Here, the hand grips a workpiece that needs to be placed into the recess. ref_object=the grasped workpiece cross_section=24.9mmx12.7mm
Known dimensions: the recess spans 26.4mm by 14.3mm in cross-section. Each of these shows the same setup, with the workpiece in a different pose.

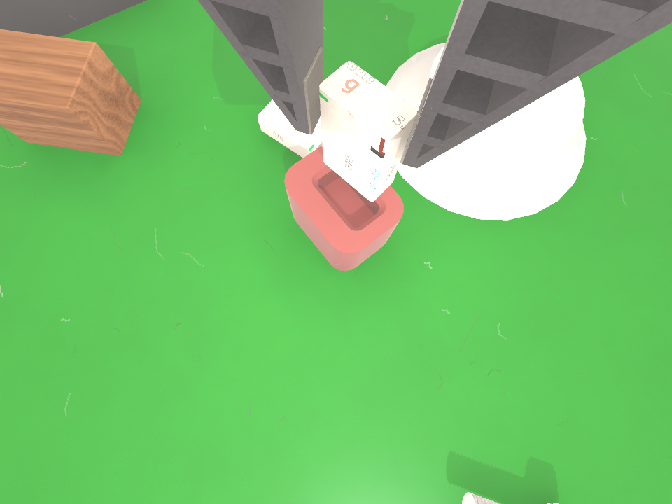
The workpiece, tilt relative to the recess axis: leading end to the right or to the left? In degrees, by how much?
1.5° right

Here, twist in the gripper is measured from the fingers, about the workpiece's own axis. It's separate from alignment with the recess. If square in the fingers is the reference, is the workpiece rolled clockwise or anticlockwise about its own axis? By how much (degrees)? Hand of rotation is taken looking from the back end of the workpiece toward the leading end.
23.5° clockwise

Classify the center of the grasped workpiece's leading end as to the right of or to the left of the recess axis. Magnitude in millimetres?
2 mm right

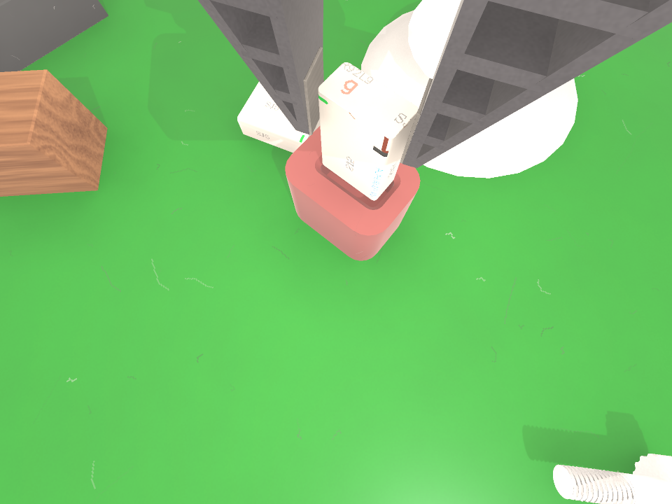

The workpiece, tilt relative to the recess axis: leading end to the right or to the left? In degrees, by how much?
0.1° left

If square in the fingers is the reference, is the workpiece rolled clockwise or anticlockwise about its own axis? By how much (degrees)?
19.3° clockwise

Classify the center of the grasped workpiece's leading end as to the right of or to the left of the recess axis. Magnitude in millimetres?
0 mm

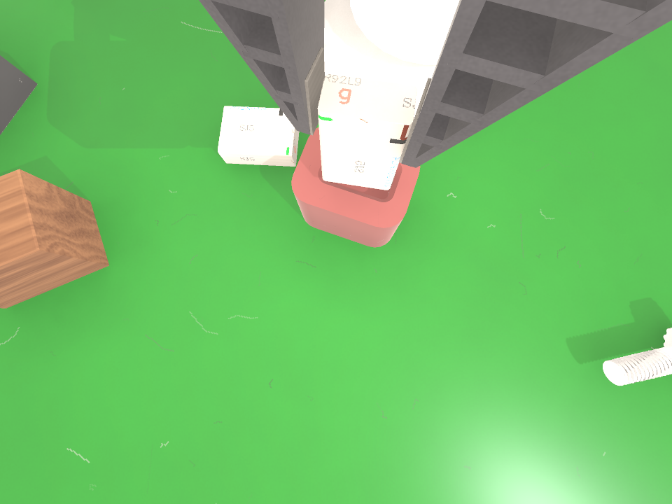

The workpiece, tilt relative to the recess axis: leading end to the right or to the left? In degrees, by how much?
0.9° left

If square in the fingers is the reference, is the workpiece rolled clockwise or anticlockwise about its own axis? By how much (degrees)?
10.4° anticlockwise

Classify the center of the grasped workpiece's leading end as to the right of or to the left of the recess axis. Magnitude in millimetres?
1 mm left

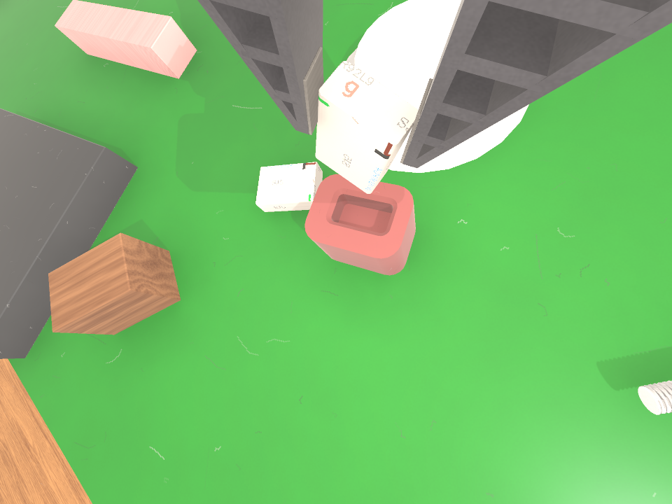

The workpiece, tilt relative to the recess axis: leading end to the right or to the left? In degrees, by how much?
16.6° left

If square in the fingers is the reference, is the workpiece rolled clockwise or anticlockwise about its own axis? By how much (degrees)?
15.3° clockwise

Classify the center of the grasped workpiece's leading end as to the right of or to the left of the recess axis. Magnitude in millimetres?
4 mm right

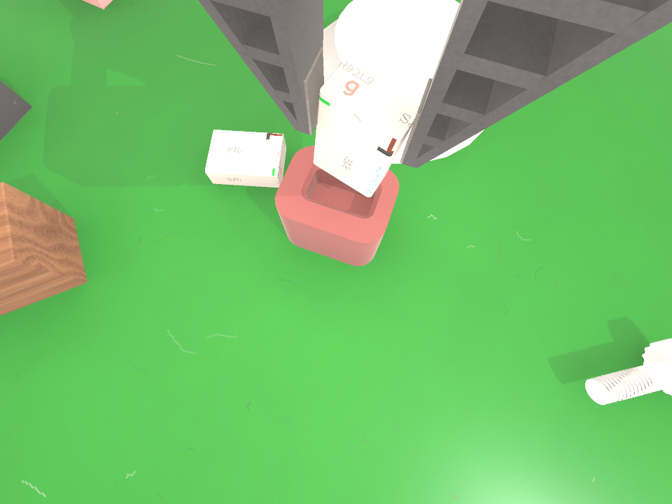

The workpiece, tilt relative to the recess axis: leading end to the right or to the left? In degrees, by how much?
6.3° left

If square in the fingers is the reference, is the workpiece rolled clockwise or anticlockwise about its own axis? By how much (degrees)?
11.8° clockwise

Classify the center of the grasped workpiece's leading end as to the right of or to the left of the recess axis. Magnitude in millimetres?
2 mm right

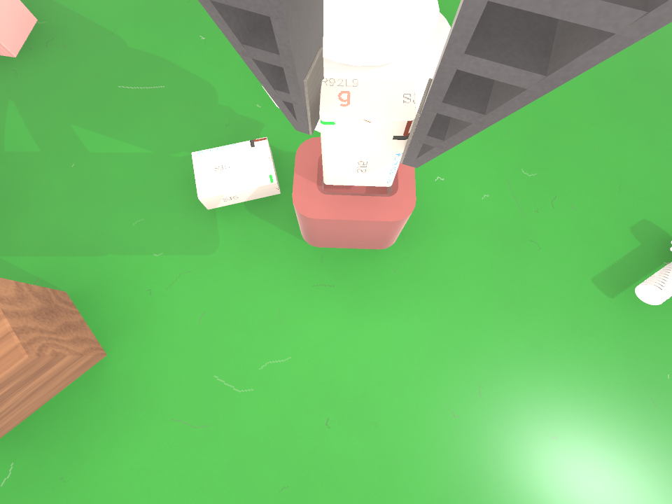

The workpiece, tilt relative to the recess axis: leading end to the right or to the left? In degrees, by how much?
0.2° right

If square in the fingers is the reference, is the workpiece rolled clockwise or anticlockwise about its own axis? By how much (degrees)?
17.9° anticlockwise

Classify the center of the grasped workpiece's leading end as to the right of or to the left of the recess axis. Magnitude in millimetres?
0 mm

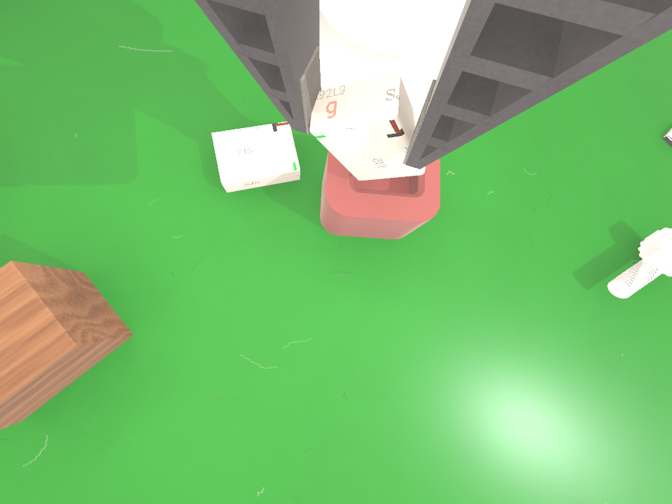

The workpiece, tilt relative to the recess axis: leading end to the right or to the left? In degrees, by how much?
32.3° right

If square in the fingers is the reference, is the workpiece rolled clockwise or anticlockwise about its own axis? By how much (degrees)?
16.0° anticlockwise

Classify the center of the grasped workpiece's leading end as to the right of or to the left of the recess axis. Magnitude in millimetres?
2 mm left
